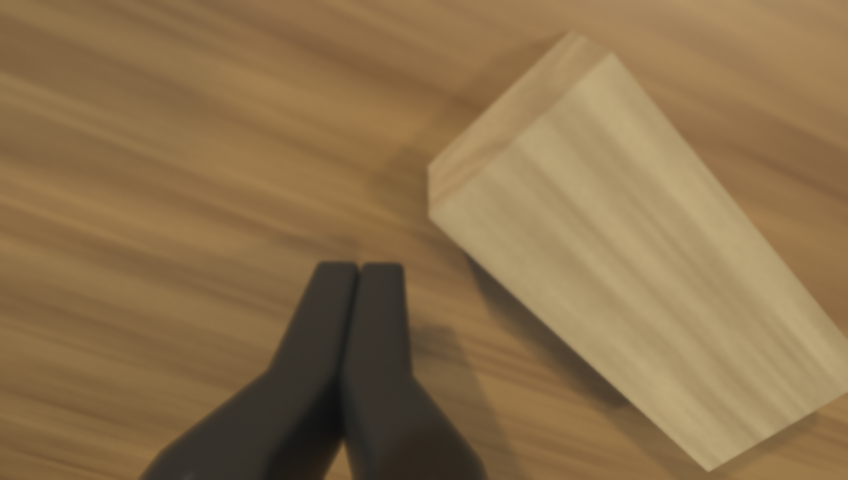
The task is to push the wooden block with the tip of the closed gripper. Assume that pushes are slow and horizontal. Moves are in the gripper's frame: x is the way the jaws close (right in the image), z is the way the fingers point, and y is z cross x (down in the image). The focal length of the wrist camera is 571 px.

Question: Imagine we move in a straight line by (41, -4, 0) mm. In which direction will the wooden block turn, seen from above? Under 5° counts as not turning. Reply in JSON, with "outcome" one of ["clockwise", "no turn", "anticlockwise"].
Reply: {"outcome": "clockwise"}

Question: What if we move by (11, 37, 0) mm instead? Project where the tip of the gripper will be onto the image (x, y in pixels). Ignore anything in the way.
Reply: (418, 447)

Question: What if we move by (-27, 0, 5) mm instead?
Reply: (221, 282)
